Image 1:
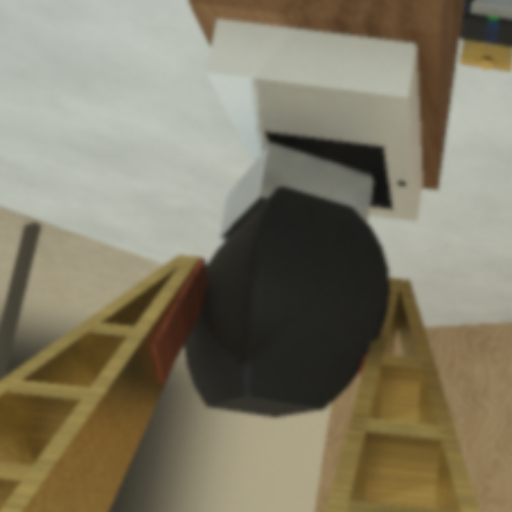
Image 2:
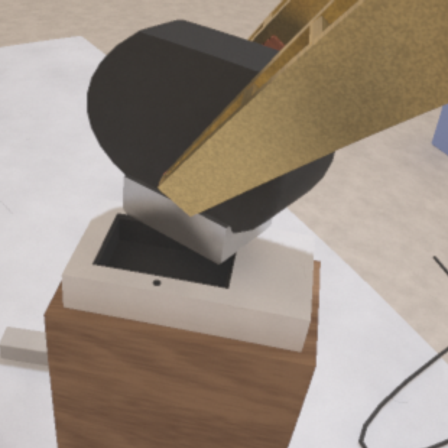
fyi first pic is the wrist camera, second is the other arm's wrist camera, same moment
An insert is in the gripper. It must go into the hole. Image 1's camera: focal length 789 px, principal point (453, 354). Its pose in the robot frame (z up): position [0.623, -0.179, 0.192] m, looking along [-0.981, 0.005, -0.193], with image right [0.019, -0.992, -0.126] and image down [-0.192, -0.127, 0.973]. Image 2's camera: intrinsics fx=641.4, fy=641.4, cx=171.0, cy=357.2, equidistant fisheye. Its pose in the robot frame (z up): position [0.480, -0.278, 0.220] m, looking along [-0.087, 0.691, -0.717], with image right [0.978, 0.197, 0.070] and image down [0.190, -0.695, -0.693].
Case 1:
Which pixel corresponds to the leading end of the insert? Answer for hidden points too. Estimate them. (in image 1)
(297, 182)

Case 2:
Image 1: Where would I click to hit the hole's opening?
(334, 174)

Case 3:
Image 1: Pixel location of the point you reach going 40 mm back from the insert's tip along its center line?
(268, 366)

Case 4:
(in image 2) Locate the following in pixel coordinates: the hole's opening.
(169, 248)

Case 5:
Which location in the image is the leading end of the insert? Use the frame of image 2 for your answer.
(196, 221)

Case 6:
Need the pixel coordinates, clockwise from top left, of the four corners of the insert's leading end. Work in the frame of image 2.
(126, 213), (177, 184), (266, 229), (218, 264)

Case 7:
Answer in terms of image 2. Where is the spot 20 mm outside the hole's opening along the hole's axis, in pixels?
(175, 180)

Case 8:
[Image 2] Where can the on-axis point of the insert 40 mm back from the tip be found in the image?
(212, 77)

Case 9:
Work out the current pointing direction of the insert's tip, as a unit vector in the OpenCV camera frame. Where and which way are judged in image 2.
[-0.07, 0.68, 0.73]

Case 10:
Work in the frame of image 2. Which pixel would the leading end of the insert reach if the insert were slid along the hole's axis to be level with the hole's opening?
(194, 237)

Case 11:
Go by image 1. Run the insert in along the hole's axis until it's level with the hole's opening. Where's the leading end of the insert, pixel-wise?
(301, 159)

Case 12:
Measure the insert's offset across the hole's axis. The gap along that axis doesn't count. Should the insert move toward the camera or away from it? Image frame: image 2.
toward

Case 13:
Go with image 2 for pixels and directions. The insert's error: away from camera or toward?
Away from the camera.

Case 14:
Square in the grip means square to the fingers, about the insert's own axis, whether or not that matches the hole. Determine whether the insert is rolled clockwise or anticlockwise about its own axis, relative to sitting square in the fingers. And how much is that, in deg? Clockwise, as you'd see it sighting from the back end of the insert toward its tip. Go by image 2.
clockwise, 28.6°

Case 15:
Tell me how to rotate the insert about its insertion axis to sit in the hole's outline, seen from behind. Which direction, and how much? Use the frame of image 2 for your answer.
Counterclockwise, 28.6 degrees

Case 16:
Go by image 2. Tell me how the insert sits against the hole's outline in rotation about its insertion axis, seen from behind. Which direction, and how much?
Clockwise, 28.6 degrees

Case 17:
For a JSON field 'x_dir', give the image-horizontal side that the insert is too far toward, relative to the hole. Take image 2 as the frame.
right

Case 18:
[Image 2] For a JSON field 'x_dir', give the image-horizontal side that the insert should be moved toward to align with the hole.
left
